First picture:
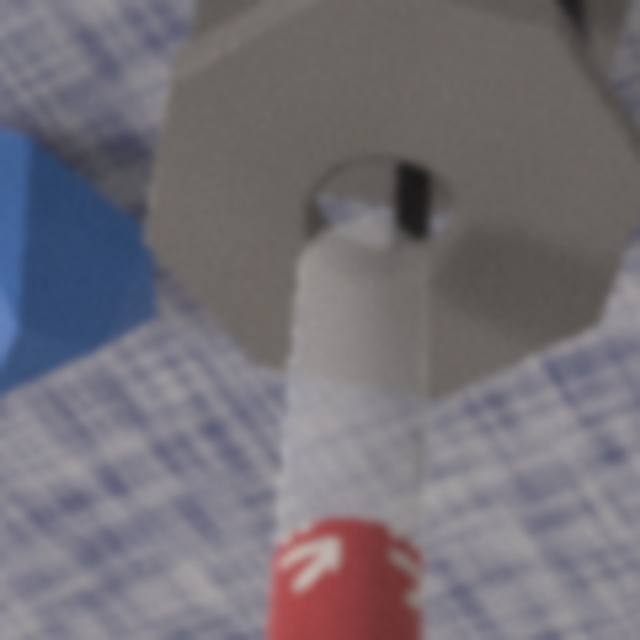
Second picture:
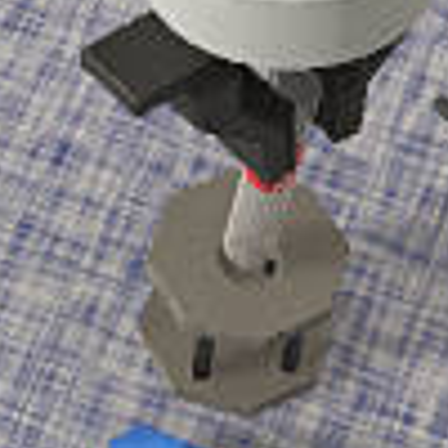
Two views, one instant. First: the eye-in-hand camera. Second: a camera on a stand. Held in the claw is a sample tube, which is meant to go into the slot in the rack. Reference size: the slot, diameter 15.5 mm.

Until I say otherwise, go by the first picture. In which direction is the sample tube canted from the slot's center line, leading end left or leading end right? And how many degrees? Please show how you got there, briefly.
Leading end at (364, 263)
30 mm back along its center line: (353, 481)
If it were straight, that would be at (348, 466)
The difference has a component of 5.4 px right
At about 10.97 px/mm, that's 5.4 / 10.97 = 0.5 mm
Its back end leans asin(0.5 / 30) = 1° that way, so its leading end points left
Answer: Left, 1°
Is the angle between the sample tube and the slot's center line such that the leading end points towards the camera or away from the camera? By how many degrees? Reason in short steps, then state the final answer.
If it were straight, the sample tube would be seen about 38° from end-on
It's seen about 42° from end-on
Its back end leans 42 - 38 = 4° away from the camera, so its leading end points towards the camera
Answer: Towards, 4°
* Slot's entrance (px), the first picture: (385, 222)
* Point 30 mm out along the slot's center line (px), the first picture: (373, 413)
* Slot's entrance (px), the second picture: (249, 257)
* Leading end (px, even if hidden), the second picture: (248, 249)
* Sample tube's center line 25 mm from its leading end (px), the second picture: (261, 200)
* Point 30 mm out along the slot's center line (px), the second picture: (260, 194)
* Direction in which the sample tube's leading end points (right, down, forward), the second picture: [-0.13, 0.56, 0.82]
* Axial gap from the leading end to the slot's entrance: 6.5 mm
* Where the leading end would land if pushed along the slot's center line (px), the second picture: (245, 262)
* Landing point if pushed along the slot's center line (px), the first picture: (367, 226)
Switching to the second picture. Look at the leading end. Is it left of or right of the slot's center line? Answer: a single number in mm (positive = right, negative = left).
-0.8
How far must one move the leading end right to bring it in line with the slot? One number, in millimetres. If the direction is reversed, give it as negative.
0.8
